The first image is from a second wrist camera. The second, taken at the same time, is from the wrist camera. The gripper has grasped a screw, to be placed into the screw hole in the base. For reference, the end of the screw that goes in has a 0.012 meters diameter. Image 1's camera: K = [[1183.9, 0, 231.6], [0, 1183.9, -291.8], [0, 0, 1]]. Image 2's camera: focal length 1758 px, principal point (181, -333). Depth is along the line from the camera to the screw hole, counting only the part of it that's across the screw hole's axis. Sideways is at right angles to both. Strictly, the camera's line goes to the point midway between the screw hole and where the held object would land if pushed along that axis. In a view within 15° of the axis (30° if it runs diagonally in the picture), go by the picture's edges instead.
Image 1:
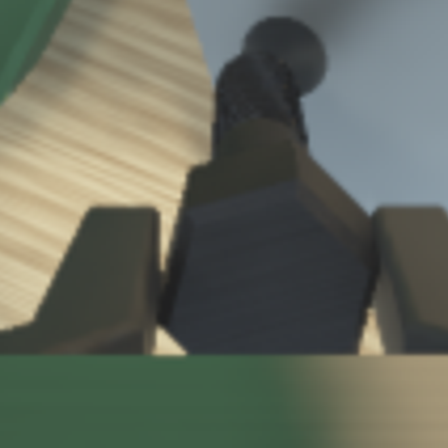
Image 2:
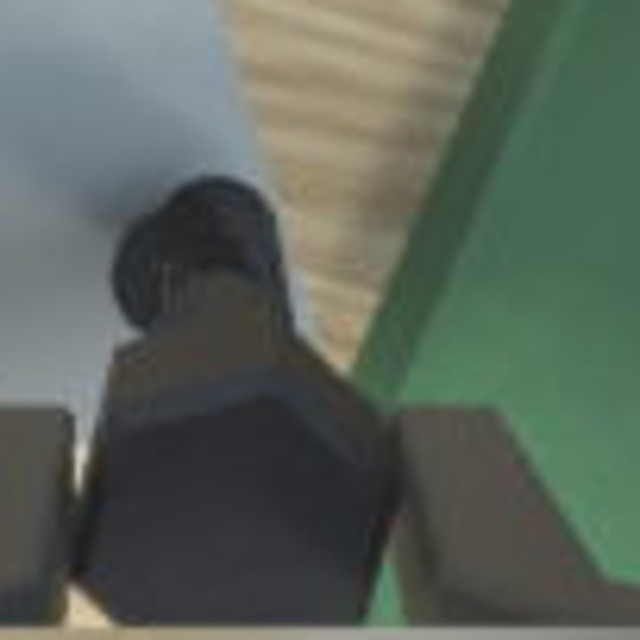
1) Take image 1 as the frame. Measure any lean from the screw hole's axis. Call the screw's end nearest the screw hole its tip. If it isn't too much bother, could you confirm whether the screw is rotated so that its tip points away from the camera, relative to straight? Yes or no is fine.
Yes
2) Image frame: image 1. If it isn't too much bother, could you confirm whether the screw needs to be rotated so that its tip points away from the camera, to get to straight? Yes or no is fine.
No
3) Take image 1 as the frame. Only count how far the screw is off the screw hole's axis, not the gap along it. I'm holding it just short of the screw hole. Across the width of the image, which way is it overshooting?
To the left.
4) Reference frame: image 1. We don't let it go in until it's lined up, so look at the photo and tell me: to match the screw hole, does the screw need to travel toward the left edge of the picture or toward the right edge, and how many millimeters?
Toward the right edge, 1.0 mm
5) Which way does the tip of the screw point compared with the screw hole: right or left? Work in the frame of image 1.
Left
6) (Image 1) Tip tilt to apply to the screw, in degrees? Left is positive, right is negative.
-10°
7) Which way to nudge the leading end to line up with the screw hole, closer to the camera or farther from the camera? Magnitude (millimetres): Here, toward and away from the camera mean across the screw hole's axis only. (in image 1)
4.7 mm closer
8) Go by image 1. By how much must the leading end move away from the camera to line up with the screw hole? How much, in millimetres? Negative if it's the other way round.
-4.7
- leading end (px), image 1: (256, 91)
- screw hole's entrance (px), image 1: (284, 57)
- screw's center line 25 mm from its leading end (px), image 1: (260, 160)
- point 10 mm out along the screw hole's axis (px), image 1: (264, 92)
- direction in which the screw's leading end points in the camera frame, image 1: [0.00, 0.00, 1.00]
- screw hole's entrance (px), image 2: (173, 273)
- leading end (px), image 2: (215, 235)
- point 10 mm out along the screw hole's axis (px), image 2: (207, 287)
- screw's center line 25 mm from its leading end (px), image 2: (222, 336)
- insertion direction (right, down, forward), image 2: [-0.30, 0.20, 0.93]
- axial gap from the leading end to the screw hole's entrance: 3.7 mm
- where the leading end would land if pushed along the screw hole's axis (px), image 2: (203, 231)
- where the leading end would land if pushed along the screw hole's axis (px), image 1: (263, 78)
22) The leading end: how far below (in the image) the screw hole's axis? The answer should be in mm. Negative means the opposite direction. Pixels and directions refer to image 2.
-4.6
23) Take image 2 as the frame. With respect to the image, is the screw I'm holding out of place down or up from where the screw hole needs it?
up
